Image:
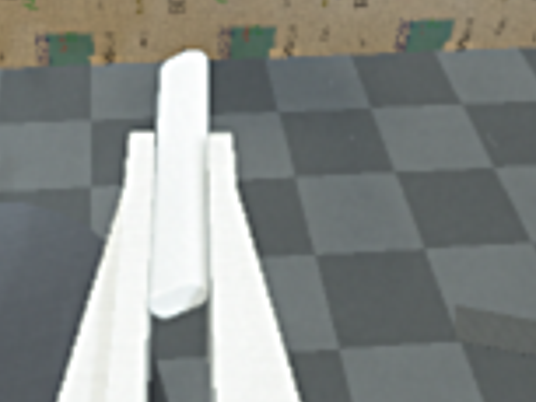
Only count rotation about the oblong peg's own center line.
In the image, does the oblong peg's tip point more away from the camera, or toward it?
away
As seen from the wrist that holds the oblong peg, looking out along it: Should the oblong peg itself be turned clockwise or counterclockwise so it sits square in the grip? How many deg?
30.9 degrees clockwise
